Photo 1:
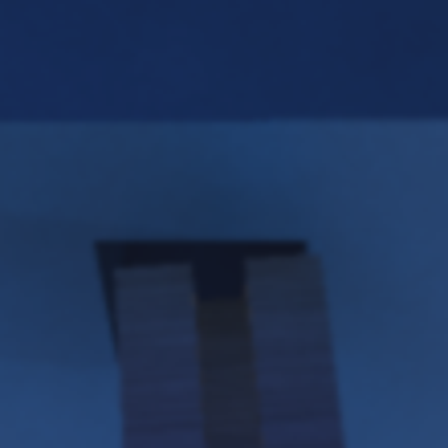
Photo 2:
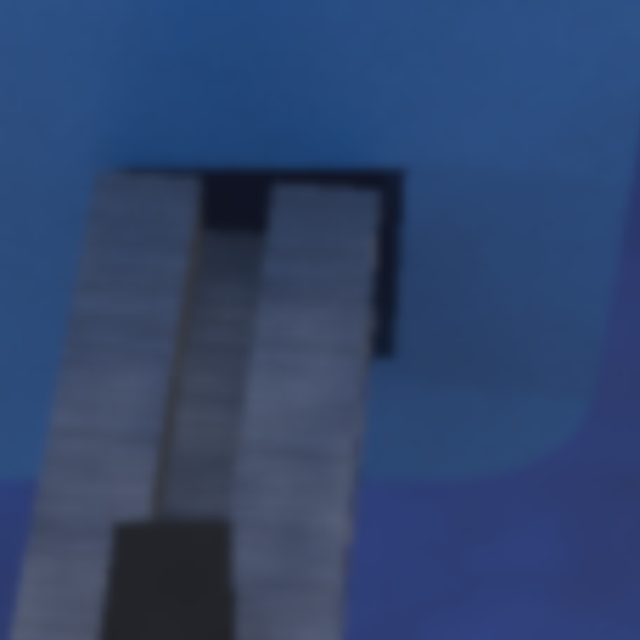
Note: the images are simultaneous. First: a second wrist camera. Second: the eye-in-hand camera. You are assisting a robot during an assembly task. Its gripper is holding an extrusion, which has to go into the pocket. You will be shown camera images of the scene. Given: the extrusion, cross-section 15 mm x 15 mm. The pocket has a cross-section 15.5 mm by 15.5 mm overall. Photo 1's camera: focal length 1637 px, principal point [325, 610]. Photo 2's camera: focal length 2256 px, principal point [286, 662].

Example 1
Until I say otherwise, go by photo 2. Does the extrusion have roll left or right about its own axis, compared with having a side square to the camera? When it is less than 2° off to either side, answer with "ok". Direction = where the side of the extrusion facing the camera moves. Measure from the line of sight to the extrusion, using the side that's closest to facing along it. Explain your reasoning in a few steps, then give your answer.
Across its tip, its midline runs from [106, 262] to [374, 282]
Square to the camera, that would run from [105, 252] to [373, 291]
So it's rolled about 6° left
So: Left
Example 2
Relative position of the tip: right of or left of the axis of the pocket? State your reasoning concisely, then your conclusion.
Tip at [239, 272], pocket at [261, 268]
Gap along the axis ≈ 1.3 mm
Pushed straight in, it lands at [240, 255]
Its miss has a component of 21.9 px left
Scale that way ≈ 17.83 px/mm
Offset = 21.9 / 17.83 = 1.2 mm
So: Left
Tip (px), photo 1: [223, 328]
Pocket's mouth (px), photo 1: [207, 306]
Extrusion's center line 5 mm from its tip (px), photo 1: [228, 379]
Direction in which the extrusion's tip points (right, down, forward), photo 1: [-0.10, -0.87, 0.49]
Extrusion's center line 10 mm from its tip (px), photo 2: [219, 418]
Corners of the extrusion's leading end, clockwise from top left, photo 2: [96, 170], [379, 191], [370, 365], [115, 345]
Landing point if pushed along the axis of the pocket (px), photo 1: [224, 314]
